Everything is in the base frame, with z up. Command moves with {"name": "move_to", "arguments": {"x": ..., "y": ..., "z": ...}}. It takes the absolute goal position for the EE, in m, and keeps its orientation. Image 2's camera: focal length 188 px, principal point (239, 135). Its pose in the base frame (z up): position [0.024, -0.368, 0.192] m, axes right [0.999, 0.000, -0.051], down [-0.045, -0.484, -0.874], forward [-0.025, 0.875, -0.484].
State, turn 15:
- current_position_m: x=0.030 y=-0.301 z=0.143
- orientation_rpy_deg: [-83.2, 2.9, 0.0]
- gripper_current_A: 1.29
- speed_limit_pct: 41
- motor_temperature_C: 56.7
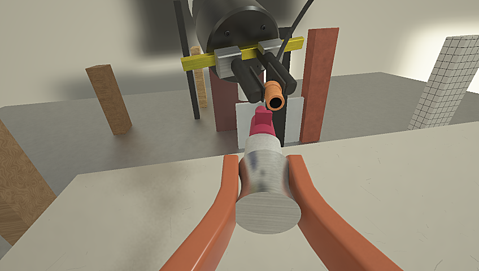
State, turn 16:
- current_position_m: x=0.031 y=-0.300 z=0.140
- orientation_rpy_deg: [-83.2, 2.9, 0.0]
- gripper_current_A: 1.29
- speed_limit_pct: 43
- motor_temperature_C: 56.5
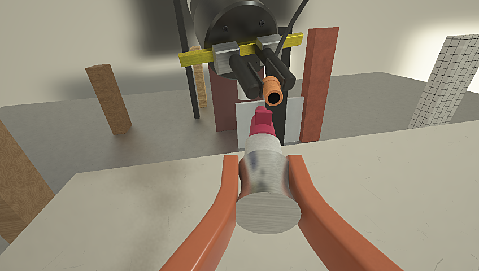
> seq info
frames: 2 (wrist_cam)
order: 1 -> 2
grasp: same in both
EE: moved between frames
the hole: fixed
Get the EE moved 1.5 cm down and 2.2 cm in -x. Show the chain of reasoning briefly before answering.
Now at x=0.031 y=-0.300 z=0.140
Move by x=-0.022 y=0.000 z=-0.015
x: 0.031 - 0.022 = 0.009
y: -0.300 + 0.000 = -0.300
z: 0.140 - 0.015 = 0.125
Final answer: {"name": "move_to", "arguments": {"x": 0.009, "y": -0.300, "z": 0.125}}
